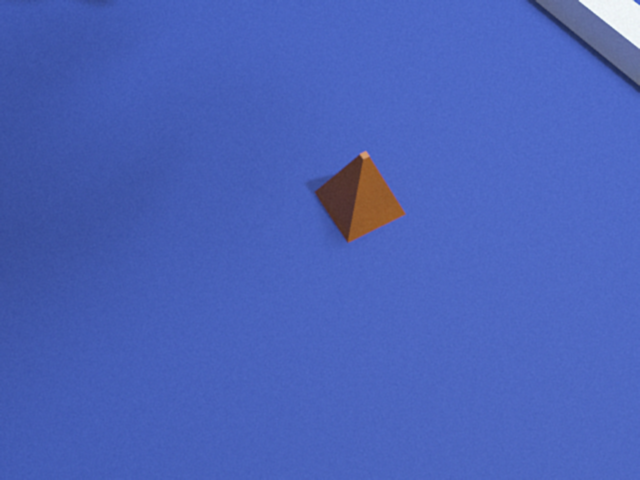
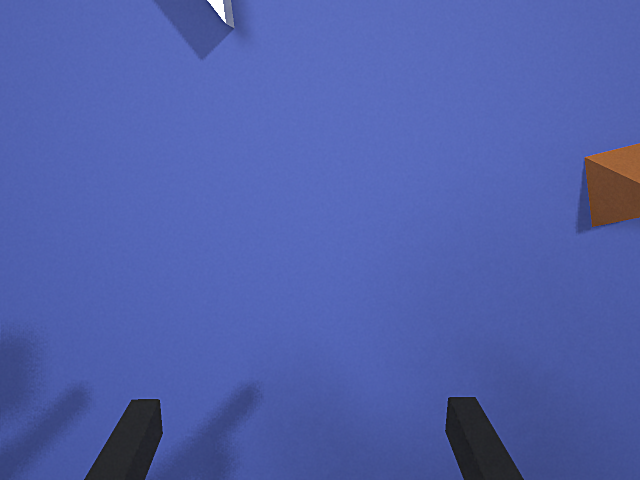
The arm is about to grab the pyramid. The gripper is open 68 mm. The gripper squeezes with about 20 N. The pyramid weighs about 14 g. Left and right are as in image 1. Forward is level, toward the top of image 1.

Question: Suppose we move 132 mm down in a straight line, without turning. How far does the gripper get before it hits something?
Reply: About 123 mm
